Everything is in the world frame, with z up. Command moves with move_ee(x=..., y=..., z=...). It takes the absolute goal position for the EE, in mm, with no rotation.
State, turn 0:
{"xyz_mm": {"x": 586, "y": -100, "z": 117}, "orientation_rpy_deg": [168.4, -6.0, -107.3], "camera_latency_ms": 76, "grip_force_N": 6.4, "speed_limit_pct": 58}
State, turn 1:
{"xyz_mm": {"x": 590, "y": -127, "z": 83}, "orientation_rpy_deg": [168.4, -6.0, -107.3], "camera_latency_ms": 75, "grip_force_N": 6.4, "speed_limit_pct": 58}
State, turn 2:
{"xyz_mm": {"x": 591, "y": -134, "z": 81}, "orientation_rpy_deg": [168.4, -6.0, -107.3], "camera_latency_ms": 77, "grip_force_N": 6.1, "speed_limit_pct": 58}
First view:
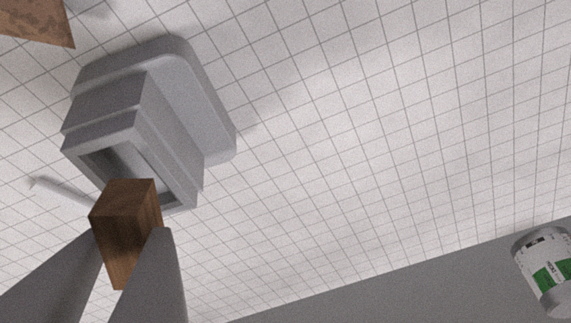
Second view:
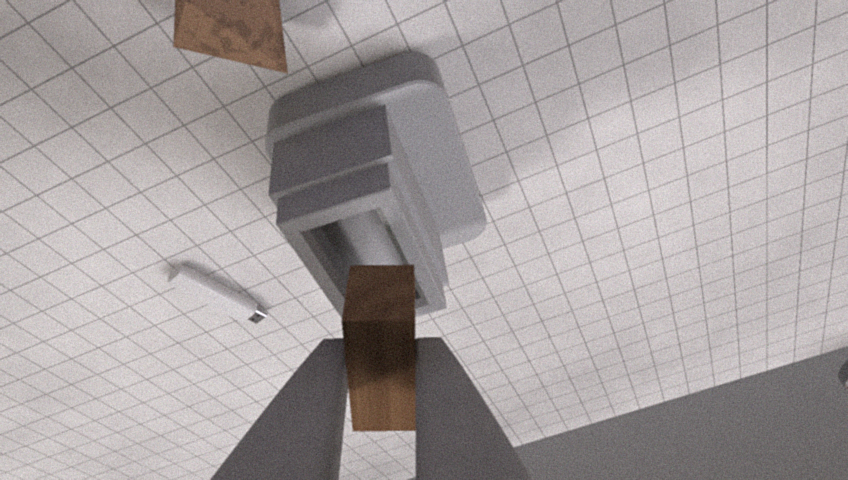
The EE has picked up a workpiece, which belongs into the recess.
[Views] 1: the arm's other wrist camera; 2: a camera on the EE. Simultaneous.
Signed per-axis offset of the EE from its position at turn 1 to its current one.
{"x": 1, "y": -7, "z": -2}
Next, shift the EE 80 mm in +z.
move_ee(x=591, y=-134, z=161)
